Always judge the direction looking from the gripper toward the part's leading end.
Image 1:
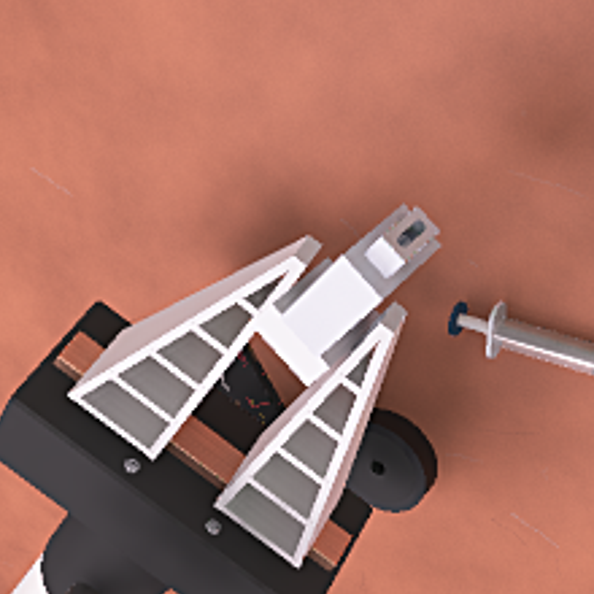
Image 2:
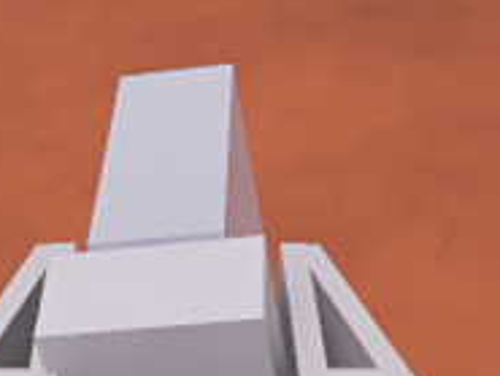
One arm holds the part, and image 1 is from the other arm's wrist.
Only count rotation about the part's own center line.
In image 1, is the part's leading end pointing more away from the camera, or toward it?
Toward

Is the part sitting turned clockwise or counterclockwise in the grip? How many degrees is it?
Counterclockwise, 10 degrees
